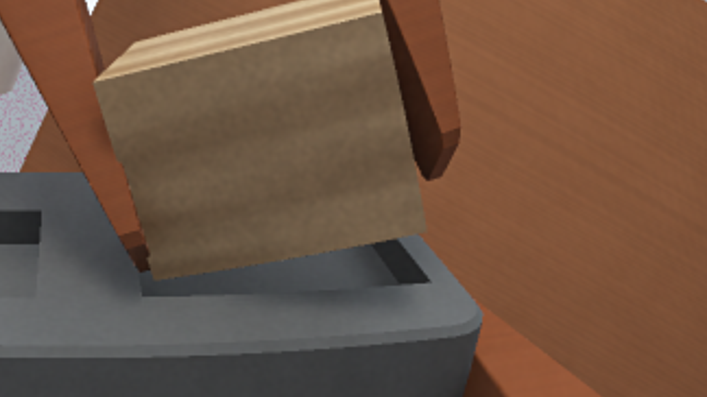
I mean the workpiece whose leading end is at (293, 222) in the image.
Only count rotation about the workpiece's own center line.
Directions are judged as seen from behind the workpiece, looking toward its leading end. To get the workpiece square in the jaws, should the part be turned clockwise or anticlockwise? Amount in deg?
Anticlockwise, 17°

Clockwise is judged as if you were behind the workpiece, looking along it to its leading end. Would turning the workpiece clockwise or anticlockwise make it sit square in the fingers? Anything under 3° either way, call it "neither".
Anticlockwise

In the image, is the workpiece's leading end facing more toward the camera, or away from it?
Away

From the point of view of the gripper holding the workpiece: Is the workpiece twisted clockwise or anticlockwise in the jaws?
Clockwise
